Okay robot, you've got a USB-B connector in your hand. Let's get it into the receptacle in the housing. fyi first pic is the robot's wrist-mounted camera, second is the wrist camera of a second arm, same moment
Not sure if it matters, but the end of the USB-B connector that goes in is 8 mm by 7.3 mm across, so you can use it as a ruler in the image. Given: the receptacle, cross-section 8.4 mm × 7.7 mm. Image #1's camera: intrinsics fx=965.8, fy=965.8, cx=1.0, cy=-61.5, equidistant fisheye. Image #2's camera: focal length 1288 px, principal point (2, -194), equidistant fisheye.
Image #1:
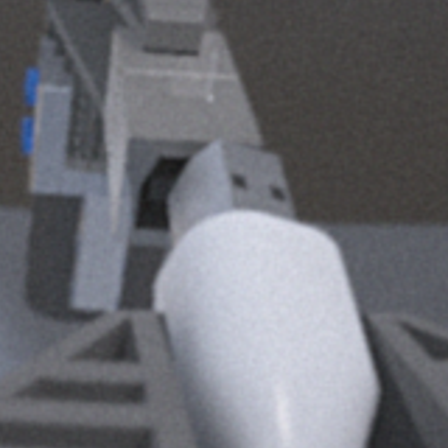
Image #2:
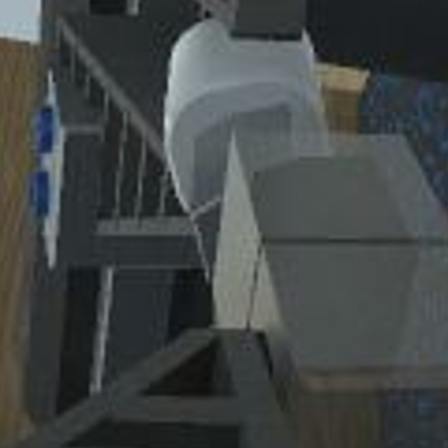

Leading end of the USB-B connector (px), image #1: (228, 178)
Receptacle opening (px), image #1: (186, 195)
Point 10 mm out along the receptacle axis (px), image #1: (200, 262)
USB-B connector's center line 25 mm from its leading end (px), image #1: (270, 407)
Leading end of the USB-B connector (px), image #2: (253, 240)
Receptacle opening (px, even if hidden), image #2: (306, 213)
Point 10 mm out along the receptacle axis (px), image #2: (283, 145)
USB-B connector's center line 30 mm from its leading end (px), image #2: (245, 64)
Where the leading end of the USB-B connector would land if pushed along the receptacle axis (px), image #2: (256, 252)
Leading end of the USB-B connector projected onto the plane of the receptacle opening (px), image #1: (225, 168)
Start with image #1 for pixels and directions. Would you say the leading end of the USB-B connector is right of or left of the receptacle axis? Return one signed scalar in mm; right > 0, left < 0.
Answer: 3.8
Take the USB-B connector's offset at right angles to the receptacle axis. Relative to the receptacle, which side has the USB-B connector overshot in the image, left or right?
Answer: Right
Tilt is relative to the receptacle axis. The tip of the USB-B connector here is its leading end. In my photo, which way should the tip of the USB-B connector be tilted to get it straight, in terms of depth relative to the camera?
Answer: Away from the camera
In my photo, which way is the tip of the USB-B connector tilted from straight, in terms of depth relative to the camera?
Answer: Toward the camera
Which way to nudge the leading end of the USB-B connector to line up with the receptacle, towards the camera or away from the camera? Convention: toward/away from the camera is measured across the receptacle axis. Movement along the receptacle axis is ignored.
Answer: Away
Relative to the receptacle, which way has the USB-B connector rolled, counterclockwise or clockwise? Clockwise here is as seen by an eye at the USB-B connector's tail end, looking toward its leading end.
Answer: Clockwise
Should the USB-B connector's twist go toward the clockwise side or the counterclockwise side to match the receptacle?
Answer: counterclockwise
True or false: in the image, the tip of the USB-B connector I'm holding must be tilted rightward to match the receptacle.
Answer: False
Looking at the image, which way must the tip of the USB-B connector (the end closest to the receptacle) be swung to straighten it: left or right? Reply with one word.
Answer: left
